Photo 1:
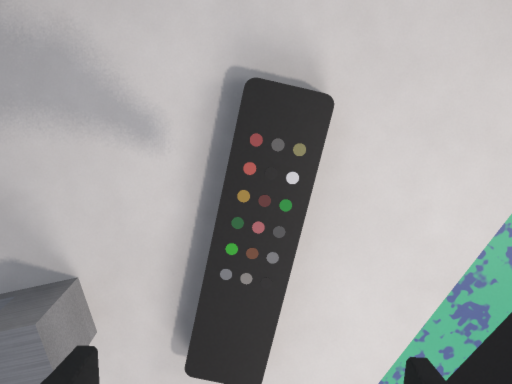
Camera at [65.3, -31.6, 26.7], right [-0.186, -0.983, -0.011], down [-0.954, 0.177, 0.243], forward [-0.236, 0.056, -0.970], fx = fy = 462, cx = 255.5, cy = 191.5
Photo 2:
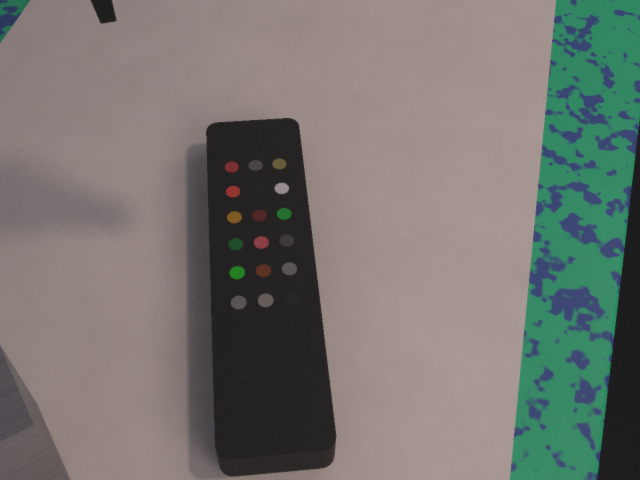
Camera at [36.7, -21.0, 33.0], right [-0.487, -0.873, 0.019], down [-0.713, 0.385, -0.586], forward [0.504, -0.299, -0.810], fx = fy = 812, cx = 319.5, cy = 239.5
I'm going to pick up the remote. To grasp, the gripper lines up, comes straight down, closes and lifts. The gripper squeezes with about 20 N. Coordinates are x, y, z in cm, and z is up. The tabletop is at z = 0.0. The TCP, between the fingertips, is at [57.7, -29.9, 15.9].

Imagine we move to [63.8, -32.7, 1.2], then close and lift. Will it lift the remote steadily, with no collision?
Yes

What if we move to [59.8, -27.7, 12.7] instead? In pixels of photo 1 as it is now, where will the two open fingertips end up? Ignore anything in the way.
[49, 266] and [298, 274]

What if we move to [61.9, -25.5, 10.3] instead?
[5, 197] and [226, 205]

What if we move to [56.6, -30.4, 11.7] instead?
[159, 321] and [385, 329]

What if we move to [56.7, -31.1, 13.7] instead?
[166, 346] and [423, 355]
